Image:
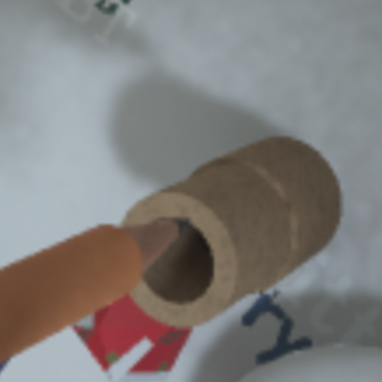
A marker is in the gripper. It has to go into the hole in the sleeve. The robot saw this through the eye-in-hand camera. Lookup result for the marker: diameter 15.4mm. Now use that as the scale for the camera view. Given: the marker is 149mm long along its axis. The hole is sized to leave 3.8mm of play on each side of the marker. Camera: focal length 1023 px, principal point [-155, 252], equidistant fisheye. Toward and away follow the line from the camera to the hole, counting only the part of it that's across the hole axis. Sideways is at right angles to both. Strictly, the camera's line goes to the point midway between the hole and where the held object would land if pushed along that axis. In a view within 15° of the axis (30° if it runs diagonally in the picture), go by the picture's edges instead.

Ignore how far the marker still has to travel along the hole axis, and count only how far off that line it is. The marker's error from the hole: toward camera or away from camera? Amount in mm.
Toward camera, 18.9 mm.
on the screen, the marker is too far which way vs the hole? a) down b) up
b
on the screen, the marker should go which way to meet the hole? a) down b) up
a
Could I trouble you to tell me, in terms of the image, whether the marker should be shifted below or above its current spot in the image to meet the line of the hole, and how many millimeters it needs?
Below, 6.9 mm
